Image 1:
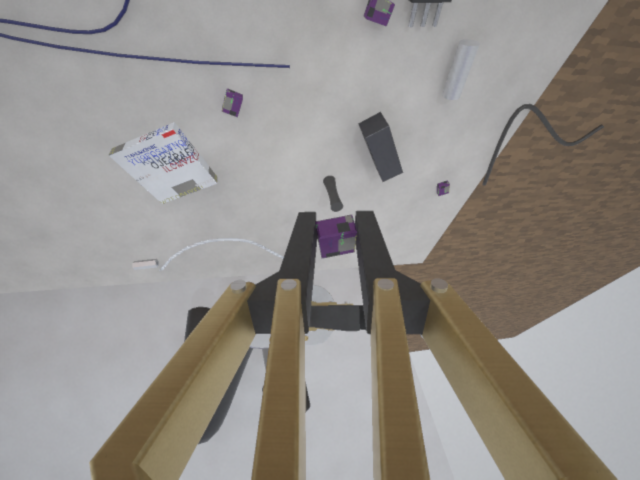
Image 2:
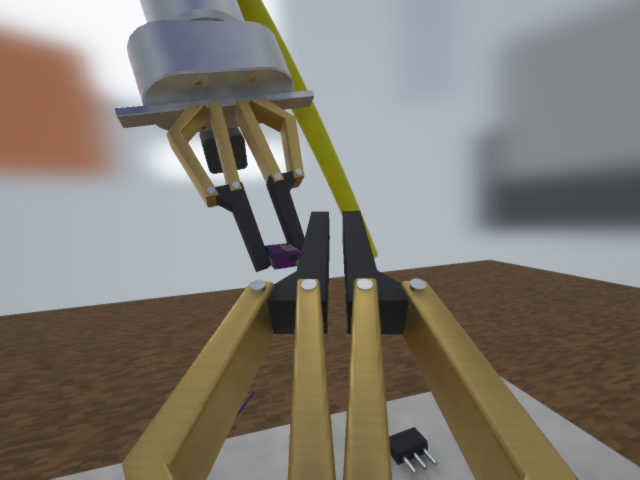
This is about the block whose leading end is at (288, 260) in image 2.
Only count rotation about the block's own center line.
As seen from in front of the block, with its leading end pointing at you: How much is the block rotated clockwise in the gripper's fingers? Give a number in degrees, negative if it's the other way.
11
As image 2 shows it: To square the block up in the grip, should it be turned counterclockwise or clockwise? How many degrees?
11° counterclockwise
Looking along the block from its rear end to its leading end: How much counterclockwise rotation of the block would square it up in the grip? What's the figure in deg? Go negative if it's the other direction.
-11
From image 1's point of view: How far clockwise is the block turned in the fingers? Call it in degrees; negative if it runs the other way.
-11
